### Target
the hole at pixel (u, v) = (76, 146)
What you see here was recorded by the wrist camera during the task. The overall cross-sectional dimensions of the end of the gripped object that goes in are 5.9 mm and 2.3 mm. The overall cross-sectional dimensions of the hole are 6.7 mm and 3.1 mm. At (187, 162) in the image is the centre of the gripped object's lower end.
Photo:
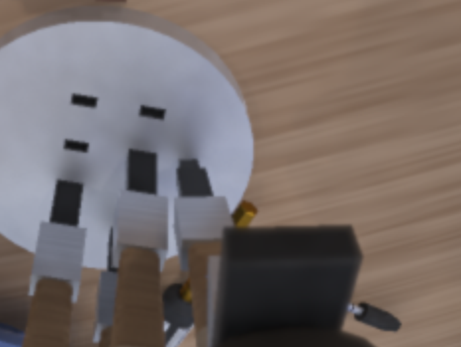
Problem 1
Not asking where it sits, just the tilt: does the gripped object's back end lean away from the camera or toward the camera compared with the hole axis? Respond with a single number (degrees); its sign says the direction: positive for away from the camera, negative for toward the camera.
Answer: -13
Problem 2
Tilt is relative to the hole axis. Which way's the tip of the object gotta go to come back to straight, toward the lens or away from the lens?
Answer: Toward
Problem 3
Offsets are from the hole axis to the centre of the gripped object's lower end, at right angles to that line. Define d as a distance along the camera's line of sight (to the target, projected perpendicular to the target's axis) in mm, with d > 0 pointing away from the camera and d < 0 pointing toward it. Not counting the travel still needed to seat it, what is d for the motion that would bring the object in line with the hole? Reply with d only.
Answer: -4
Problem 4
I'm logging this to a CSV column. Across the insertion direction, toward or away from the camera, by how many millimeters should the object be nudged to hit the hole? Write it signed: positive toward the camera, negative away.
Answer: 4
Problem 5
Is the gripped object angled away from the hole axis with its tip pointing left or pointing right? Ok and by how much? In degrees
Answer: 2° left
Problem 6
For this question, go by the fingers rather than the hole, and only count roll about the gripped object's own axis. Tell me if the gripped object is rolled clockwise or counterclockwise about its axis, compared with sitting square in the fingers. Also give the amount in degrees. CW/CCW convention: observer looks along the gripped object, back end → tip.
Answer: Can't tell exactly from this view: somewhere between 22° clockwise and 7° counterclockwise. I'd look again from closer, or from another side.
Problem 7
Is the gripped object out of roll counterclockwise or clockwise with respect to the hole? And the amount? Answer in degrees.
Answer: Can't tell exactly from this view: probably between 3° clockwise and 26° counterclockwise. A closer look or another angle would help.
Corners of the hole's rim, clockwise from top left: (65, 139), (88, 143), (86, 151), (64, 148)
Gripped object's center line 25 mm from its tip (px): (196, 200)
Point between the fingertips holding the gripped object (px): (217, 294)
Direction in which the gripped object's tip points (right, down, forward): [-0.04, -0.37, 0.93]
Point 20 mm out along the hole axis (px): (69, 188)
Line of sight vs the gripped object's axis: 25°
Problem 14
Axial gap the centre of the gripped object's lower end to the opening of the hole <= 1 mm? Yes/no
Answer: Yes
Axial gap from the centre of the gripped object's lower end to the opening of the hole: 1 mm
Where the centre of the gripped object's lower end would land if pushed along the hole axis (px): (187, 160)
